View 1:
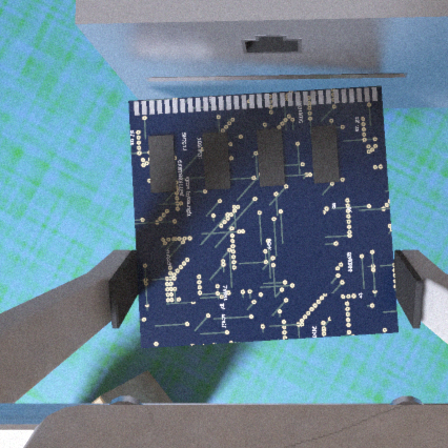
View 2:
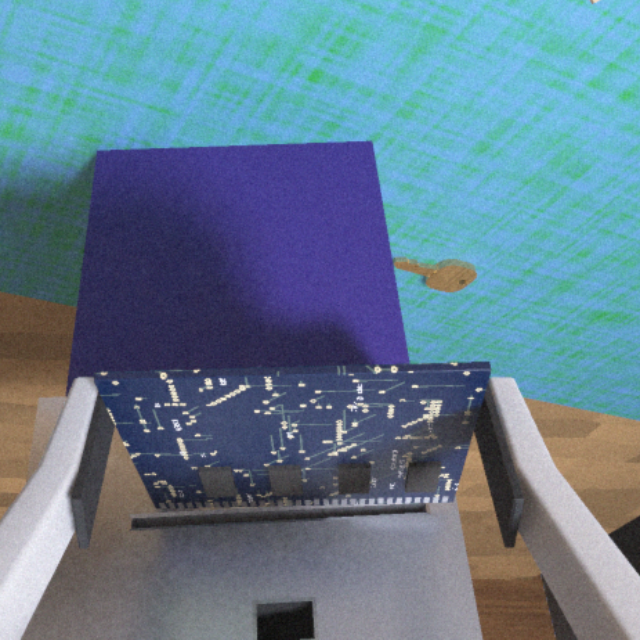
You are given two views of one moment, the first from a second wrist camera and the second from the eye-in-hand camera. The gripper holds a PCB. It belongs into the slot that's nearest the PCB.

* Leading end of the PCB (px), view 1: (255, 93)
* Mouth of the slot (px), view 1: (275, 77)
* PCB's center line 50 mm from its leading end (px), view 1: (266, 284)
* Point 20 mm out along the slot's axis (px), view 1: (275, 153)
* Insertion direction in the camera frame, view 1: [0.00, -1.00, 0.05]
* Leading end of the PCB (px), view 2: (303, 502)
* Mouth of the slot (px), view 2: (279, 514)
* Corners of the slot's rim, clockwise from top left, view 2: (134, 517), (422, 501), (423, 511), (134, 527)
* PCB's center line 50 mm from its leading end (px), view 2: (294, 407)
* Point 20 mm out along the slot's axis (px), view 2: (280, 482)
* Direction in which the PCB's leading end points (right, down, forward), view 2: [0.05, 0.68, 0.73]
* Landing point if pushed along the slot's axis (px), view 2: (303, 508)
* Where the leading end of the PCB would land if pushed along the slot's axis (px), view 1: (255, 78)
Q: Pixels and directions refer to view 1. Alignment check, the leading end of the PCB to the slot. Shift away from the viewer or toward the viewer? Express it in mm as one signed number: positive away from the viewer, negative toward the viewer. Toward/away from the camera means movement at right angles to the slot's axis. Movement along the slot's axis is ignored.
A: -1.3
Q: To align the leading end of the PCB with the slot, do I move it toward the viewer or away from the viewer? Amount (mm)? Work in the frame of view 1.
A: Toward, 1.3 mm
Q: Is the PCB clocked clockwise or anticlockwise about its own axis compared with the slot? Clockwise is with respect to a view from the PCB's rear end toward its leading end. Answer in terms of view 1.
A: Clockwise
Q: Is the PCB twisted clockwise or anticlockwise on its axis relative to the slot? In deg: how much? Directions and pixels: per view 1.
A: Clockwise, 3°
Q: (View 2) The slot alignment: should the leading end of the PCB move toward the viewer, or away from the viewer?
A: Toward
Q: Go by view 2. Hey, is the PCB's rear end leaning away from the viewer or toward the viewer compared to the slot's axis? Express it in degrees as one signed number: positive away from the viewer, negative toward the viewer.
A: 0
